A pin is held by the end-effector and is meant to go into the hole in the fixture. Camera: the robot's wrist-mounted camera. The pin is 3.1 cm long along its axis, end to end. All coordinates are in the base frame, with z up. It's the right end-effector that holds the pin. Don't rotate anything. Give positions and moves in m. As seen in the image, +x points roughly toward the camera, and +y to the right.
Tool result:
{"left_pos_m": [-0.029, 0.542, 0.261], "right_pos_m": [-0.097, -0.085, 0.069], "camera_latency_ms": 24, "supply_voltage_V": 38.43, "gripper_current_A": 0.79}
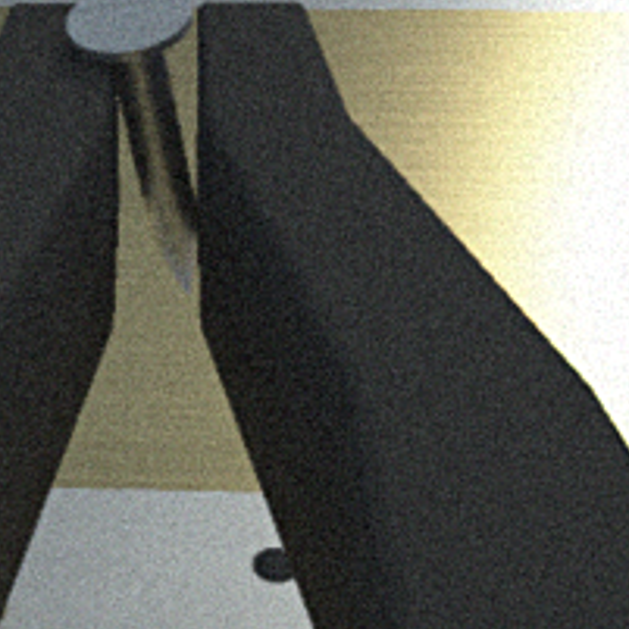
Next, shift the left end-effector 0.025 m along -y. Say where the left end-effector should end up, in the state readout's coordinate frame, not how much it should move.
[-0.029, 0.517, 0.261]
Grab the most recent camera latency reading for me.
24 ms
